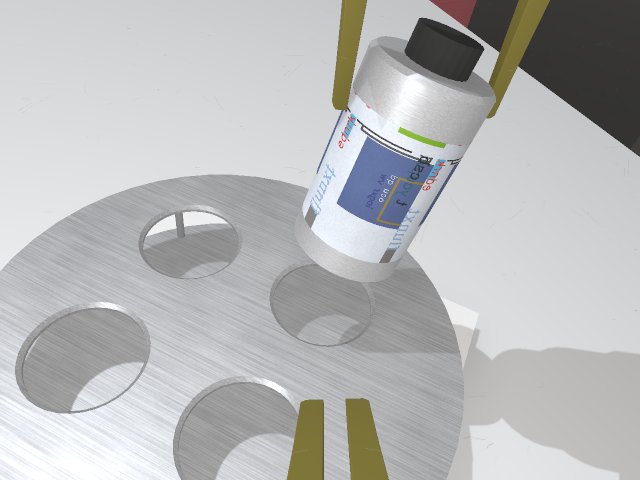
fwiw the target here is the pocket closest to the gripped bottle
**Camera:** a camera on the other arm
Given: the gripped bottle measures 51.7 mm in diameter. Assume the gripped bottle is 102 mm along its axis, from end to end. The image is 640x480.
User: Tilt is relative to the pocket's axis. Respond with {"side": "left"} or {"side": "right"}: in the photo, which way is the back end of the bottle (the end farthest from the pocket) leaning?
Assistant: {"side": "right"}
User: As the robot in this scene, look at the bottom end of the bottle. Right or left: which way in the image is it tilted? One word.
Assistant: left
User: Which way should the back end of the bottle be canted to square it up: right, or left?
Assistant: It should be canted left.
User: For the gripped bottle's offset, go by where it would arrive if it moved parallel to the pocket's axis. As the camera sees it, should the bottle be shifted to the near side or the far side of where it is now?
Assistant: the near side
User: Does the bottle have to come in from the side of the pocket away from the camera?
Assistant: Yes
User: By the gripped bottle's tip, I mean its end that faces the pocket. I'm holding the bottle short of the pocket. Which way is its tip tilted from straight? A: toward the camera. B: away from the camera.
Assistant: A
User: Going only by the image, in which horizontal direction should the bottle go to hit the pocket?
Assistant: Leftward
